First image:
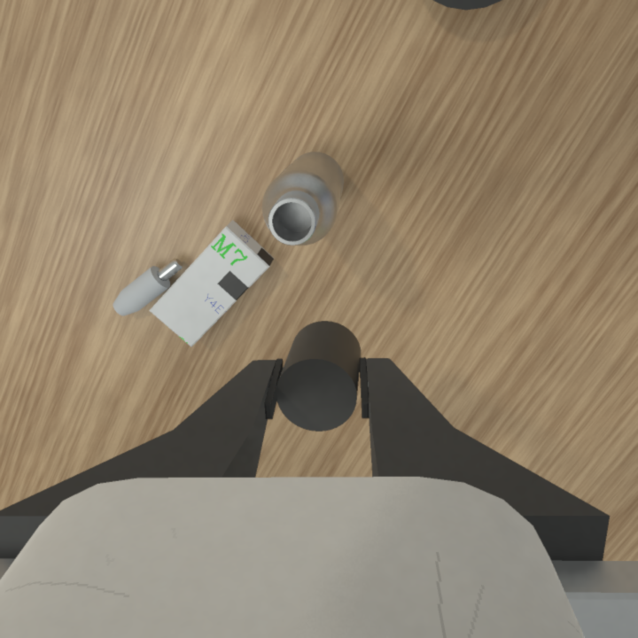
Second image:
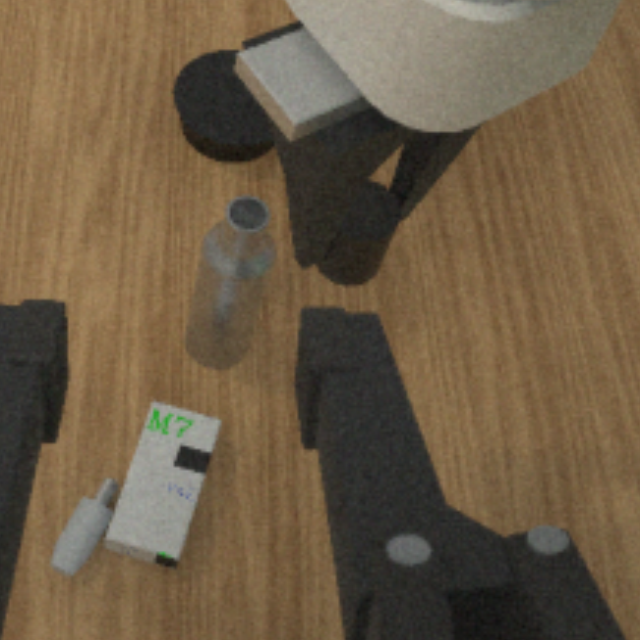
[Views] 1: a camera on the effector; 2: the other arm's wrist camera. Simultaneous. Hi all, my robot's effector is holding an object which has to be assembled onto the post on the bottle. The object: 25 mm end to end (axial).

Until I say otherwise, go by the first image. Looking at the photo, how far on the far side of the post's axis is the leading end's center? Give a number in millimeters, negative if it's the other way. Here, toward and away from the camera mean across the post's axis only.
28.4

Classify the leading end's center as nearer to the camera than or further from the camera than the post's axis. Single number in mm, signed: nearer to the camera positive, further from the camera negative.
-28.4

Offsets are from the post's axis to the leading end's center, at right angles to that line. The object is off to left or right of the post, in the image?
Right

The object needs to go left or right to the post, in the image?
Left

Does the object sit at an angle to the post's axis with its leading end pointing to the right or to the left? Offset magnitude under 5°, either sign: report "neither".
neither
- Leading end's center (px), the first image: [326, 353]
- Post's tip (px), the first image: [291, 222]
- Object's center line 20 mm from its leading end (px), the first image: [318, 386]
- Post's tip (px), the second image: [248, 213]
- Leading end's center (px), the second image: [347, 256]
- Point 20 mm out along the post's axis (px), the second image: [257, 174]
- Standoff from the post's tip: 15.7 mm
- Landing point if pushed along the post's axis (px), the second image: [336, 284]
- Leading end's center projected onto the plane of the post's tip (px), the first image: [329, 331]
